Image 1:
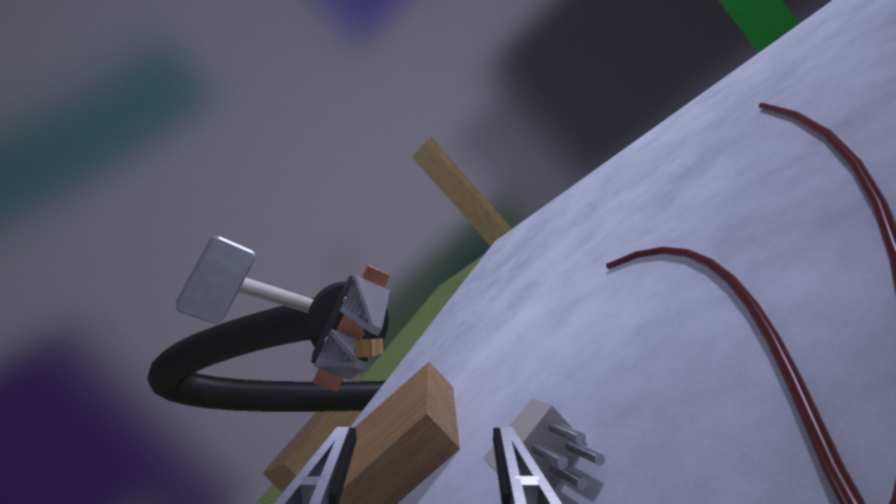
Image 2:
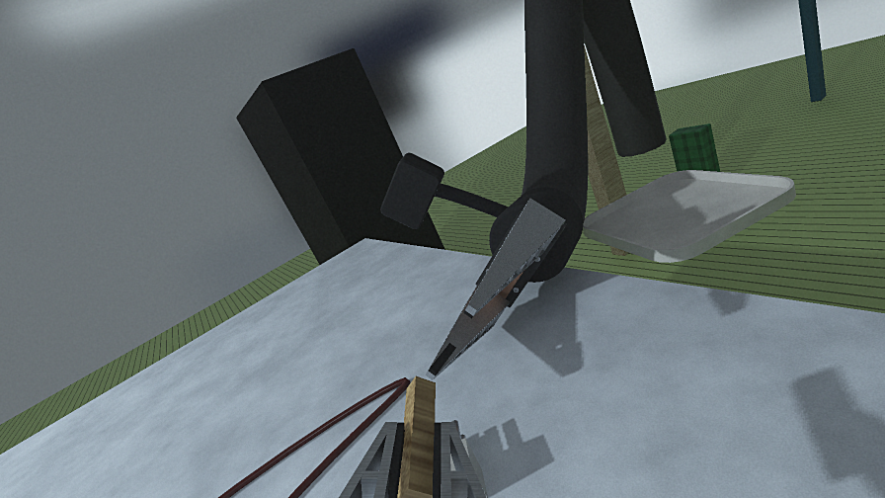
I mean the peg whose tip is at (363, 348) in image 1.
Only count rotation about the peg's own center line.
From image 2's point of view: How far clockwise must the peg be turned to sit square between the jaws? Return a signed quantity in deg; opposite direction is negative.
-27
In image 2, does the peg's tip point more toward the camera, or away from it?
Away
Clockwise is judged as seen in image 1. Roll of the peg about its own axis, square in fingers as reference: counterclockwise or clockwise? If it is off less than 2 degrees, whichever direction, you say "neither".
Counterclockwise
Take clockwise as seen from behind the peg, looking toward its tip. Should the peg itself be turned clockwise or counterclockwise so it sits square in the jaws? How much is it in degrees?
Counterclockwise, 27 degrees
